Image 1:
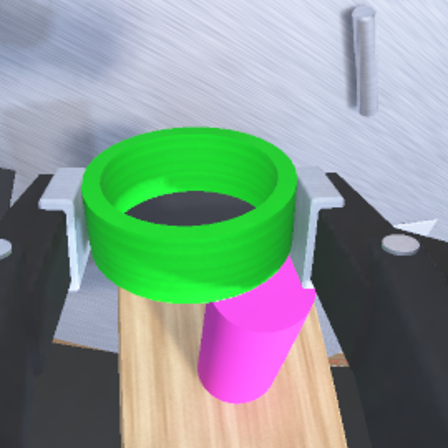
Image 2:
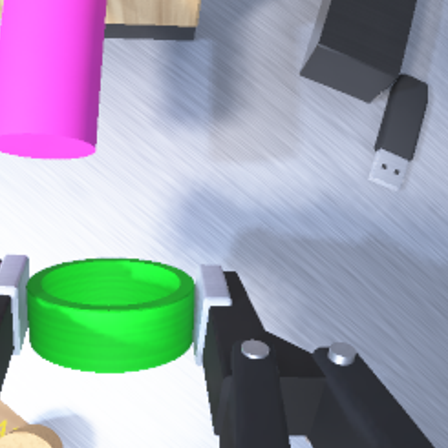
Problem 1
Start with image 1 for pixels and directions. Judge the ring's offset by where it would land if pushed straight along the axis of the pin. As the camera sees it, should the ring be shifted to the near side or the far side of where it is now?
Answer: the far side
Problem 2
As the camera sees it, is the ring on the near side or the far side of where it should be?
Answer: the near side
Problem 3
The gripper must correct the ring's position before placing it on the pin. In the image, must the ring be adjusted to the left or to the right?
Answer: To the right
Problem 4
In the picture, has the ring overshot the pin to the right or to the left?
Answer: It has overshot to the left.
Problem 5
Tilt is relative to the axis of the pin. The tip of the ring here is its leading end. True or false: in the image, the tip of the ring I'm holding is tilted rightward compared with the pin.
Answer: True
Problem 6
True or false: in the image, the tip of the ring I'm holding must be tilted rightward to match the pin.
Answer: False
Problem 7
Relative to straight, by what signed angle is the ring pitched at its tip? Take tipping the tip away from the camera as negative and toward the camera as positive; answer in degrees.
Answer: +18°
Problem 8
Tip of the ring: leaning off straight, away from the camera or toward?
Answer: Toward
